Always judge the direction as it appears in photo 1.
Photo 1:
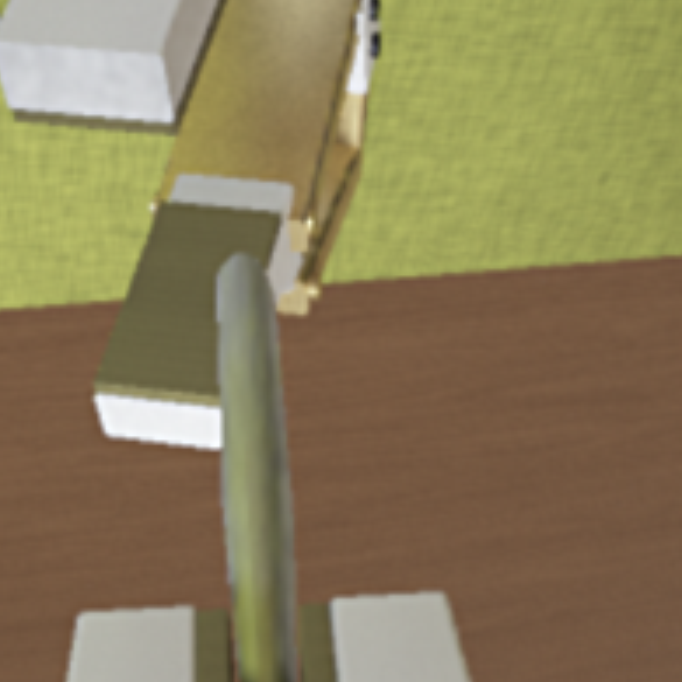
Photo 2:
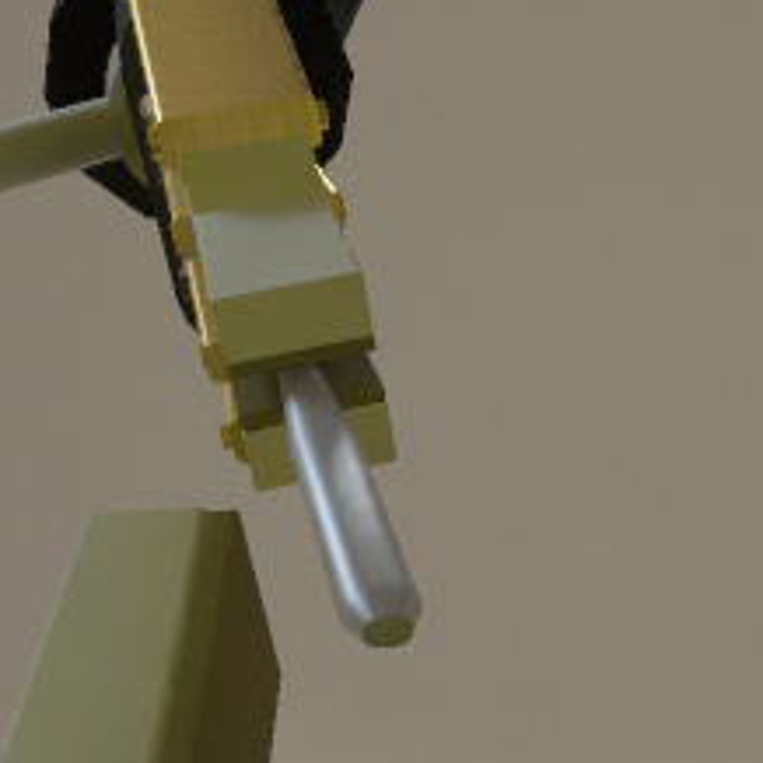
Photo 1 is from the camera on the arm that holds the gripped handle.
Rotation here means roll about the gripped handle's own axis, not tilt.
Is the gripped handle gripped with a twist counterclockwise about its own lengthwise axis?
Yes

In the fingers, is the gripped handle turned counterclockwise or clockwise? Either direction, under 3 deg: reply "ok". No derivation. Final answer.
Counterclockwise
